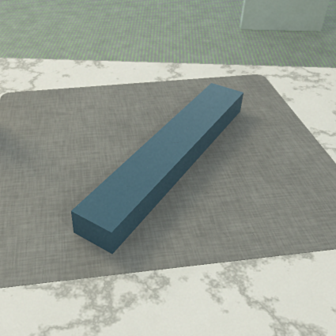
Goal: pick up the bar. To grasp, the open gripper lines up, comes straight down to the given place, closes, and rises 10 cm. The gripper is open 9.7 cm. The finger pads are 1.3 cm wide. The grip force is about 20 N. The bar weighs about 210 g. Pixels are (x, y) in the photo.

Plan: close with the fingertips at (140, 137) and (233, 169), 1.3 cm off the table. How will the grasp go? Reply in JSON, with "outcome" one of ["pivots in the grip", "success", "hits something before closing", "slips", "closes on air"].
{"outcome": "success"}
